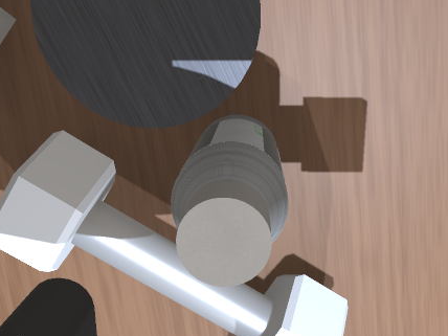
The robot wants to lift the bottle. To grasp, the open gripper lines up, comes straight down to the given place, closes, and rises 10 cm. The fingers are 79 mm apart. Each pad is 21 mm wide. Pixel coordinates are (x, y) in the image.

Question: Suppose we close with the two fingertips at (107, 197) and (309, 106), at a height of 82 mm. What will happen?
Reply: It slips out of the fingers as they lift.
